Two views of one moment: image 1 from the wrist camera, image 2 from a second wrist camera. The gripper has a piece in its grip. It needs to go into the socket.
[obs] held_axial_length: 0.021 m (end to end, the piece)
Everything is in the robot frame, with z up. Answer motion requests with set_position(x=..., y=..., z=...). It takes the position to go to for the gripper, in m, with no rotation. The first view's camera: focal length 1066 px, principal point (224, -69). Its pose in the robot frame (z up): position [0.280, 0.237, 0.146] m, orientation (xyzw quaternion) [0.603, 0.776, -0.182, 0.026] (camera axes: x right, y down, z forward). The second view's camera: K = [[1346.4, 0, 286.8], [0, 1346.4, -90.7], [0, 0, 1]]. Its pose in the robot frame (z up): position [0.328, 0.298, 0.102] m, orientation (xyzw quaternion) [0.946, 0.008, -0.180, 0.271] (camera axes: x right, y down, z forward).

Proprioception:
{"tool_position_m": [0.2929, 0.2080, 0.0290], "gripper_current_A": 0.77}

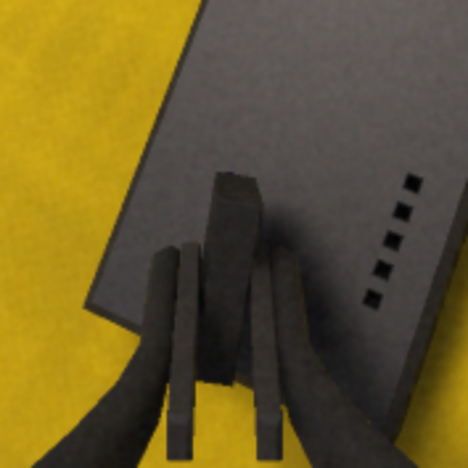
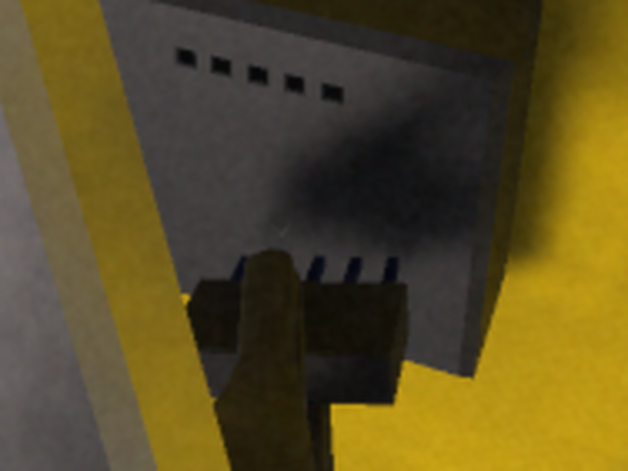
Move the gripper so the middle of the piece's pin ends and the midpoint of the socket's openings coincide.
set_position(x=0.2879, y=0.2278, z=0.0272)

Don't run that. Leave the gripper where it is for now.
set_position(x=0.2929, y=0.2080, z=0.0290)
